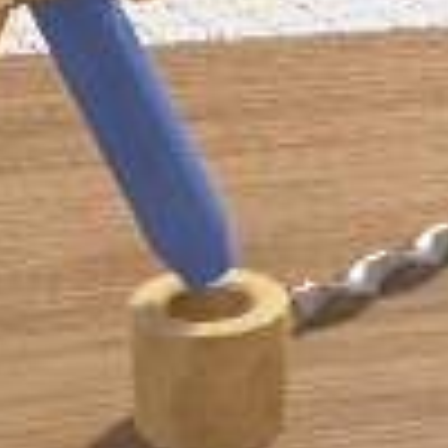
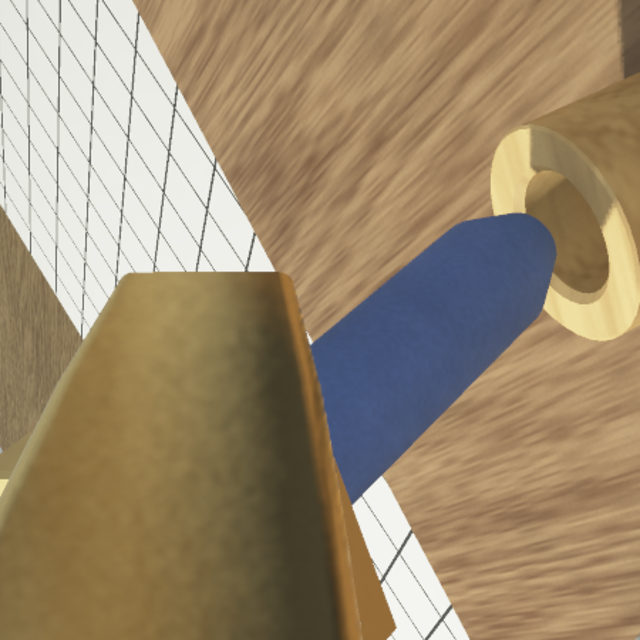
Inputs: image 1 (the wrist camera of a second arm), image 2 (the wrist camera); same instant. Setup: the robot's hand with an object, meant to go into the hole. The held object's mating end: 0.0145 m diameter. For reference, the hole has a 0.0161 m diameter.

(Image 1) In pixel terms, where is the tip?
(211, 276)
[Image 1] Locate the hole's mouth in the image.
(208, 299)
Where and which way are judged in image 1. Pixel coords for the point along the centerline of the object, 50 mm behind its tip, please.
(81, 20)
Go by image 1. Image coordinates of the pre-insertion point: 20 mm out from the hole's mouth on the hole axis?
(205, 193)
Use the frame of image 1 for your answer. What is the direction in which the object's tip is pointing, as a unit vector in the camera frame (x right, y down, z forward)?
[0.40, 0.84, 0.36]
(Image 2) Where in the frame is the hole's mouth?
(559, 235)
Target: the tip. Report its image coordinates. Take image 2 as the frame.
(523, 246)
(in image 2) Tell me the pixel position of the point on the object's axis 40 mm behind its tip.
(345, 409)
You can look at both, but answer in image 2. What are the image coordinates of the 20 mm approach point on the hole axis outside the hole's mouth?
(425, 302)
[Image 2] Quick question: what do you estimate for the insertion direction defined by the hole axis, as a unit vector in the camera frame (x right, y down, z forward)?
[0.80, -0.41, 0.44]
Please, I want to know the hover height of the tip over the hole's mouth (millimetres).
5 mm
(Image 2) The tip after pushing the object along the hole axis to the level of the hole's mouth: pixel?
(554, 231)
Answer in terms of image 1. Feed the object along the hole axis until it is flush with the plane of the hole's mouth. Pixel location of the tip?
(212, 301)
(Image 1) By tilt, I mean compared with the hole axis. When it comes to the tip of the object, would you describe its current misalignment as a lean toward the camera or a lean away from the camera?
Toward
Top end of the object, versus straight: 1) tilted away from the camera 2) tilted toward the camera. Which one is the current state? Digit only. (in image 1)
1
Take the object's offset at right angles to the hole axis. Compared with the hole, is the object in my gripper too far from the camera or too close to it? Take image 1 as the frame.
It's too close to the camera.
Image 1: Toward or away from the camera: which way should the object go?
Away from the camera
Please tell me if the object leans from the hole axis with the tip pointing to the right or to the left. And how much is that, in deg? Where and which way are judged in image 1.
right, 25°
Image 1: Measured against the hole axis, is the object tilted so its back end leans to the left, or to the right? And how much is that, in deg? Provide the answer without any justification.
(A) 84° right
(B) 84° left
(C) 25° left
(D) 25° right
C
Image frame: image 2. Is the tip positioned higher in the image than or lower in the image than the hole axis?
higher
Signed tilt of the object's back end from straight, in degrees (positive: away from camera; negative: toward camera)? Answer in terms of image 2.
-24°
